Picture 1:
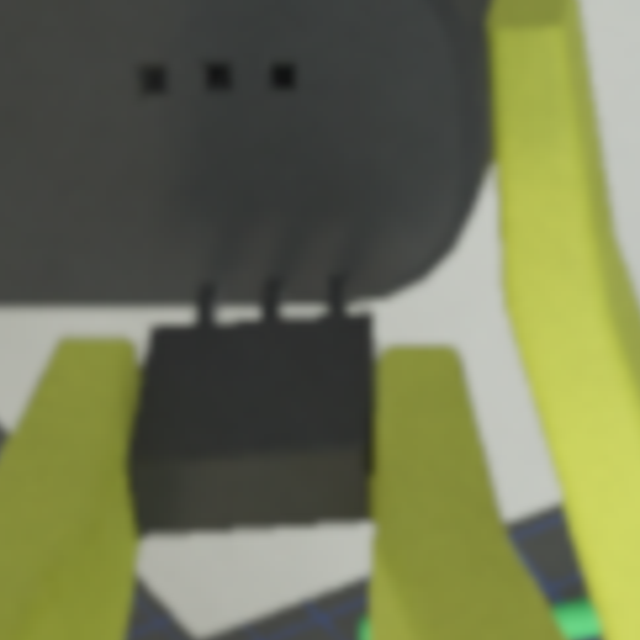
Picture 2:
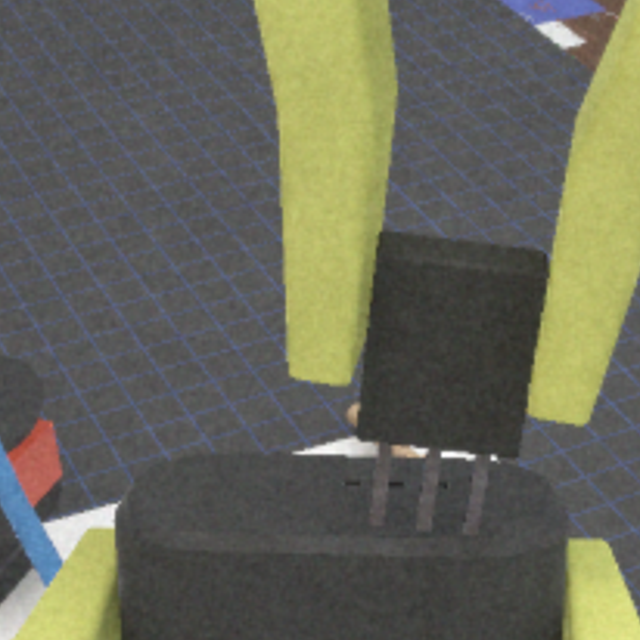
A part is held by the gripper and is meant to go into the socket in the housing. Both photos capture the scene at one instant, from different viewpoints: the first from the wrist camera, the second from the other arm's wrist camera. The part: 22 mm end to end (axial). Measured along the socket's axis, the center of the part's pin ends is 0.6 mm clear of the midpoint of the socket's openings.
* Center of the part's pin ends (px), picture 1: (274, 287)
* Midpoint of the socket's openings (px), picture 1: (217, 78)
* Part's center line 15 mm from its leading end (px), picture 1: (258, 425)
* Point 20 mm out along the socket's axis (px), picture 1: (133, 180)
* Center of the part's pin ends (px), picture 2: (423, 526)
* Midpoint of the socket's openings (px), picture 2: (395, 482)
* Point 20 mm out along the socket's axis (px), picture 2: (399, 233)
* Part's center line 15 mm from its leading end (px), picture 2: (450, 341)
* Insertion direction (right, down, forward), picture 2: [-0.02, 0.91, 0.42]
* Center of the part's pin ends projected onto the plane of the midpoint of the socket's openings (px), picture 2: (423, 534)
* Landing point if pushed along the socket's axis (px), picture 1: (276, 283)

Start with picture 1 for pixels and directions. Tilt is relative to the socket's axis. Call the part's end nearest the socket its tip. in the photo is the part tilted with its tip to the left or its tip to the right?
left

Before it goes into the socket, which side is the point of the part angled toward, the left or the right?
It's angled toward the left.

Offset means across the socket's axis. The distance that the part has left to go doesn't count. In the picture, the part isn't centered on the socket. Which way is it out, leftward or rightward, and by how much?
Rightward, 2.9 mm

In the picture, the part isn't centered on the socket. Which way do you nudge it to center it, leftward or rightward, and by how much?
Leftward, 2.9 mm

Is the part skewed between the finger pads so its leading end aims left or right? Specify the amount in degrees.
0°

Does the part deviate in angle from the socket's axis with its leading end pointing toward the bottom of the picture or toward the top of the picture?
Up

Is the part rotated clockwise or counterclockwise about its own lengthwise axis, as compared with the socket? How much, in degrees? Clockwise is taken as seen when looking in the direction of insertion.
1° counterclockwise

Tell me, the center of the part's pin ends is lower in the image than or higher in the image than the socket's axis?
Lower

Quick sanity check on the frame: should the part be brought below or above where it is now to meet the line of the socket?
Above

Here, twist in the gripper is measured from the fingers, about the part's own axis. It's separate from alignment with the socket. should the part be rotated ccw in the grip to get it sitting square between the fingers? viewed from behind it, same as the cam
no

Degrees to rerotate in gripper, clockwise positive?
+6°

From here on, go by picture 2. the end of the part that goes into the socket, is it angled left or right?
left

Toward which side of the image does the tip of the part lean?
Left

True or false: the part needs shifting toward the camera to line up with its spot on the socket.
False
